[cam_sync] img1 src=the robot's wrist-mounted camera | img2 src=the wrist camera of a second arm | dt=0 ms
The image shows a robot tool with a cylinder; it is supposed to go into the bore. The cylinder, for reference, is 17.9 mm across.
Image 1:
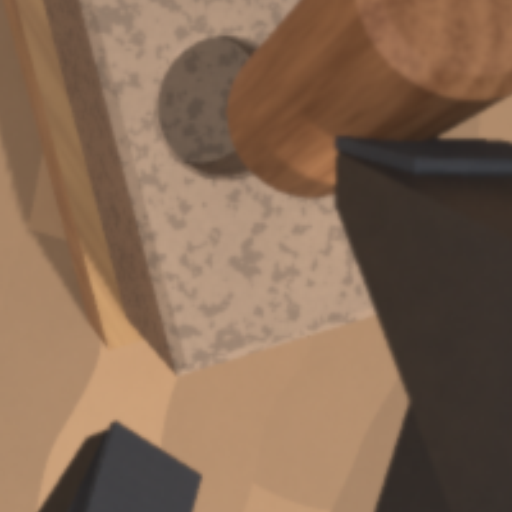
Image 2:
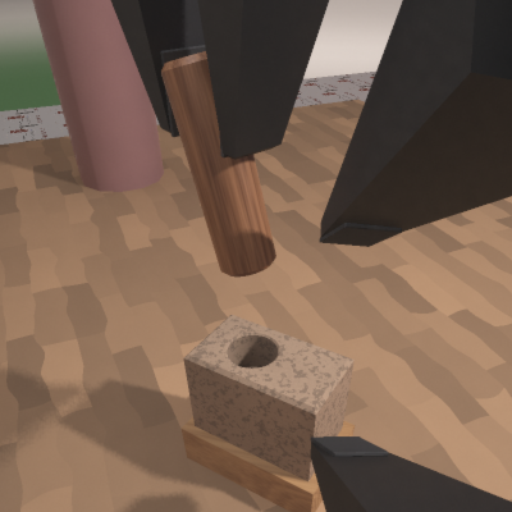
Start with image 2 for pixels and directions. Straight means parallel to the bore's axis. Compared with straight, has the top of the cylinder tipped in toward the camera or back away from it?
It has tipped 9.7 degrees back away from the camera.
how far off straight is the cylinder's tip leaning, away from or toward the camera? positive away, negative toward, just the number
-9.7°
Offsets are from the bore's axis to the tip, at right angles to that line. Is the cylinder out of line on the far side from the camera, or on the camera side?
On the far side from the camera, 1.0 mm.
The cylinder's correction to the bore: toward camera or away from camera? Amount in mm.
Toward camera, 1.0 mm.
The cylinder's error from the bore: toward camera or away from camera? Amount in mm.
Away from camera, 1.0 mm.
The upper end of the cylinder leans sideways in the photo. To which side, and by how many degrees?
Left, 12.6°
